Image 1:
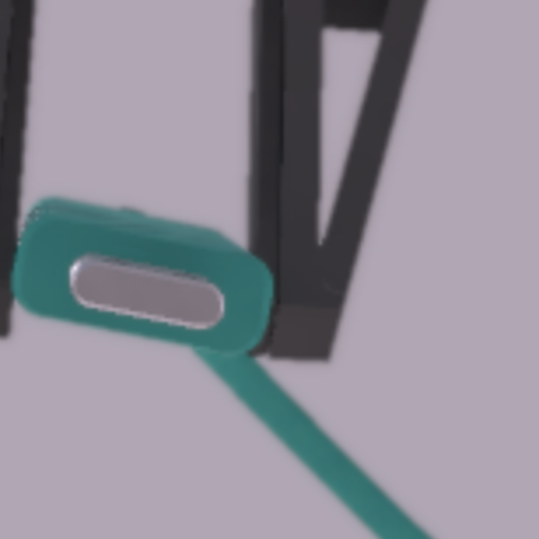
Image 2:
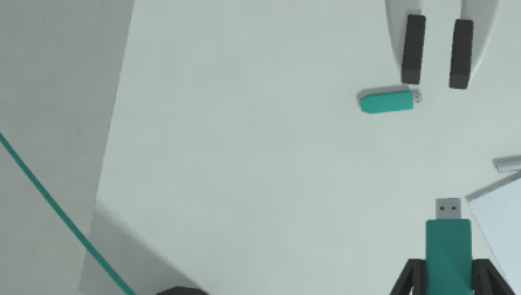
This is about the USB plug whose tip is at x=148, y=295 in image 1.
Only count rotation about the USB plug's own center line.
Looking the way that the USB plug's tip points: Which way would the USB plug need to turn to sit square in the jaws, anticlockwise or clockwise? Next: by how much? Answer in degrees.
clockwise, 7 deg
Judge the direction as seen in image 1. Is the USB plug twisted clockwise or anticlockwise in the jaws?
clockwise
